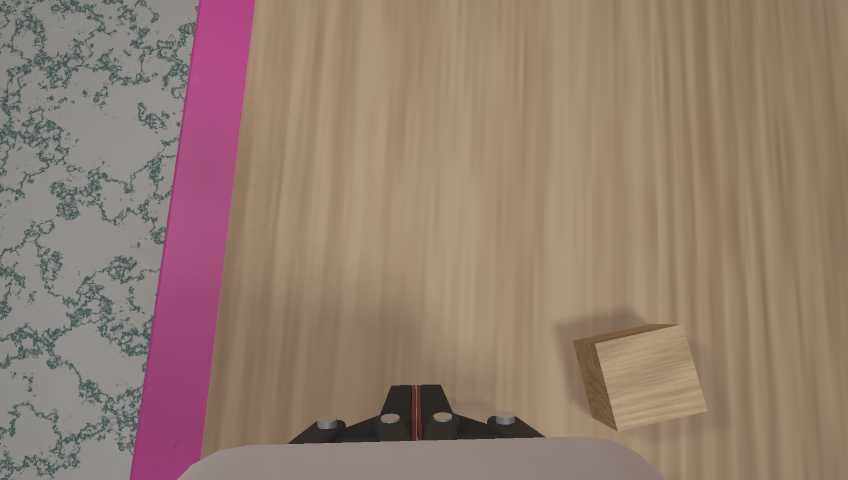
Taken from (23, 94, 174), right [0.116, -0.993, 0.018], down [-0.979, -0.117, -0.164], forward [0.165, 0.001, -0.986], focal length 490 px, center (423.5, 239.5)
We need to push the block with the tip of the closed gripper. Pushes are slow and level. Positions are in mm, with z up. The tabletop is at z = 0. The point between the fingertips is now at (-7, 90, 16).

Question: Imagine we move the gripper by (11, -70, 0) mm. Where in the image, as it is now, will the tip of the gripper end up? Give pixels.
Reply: (643, 413)

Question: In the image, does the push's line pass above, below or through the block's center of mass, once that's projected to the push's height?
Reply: Below it

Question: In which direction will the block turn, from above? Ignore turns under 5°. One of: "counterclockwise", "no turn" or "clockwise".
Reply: counterclockwise

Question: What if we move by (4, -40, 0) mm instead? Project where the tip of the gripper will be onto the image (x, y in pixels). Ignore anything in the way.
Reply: (546, 424)

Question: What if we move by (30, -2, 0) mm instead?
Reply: (433, 325)
